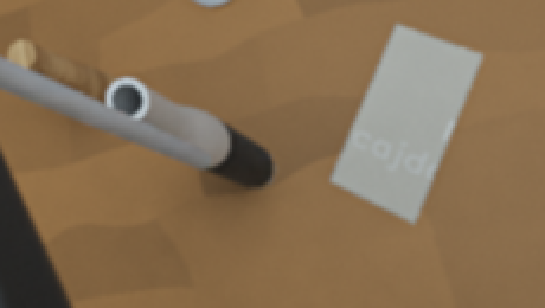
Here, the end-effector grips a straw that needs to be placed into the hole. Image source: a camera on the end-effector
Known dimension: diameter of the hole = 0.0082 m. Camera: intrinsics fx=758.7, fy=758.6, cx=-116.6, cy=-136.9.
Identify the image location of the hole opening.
[127, 100]
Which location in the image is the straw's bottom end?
[200, 159]
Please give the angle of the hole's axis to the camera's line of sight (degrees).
21.2
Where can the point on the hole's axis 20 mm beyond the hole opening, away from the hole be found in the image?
[97, 84]
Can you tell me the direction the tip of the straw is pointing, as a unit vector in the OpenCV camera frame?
[0.62, 0.41, 0.67]
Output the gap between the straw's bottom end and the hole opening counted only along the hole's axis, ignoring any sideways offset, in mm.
1.6
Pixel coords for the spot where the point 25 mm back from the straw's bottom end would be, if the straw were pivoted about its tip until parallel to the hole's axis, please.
[167, 144]
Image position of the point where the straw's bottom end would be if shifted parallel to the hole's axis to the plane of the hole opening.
[202, 160]
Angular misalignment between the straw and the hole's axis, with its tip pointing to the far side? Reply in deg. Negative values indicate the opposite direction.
-3.8
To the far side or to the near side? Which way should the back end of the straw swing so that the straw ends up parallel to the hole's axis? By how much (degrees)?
3.8° to the near side
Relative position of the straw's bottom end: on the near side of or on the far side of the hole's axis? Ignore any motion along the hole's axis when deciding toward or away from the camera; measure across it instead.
Near side
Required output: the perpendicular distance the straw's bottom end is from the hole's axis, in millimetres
22.2
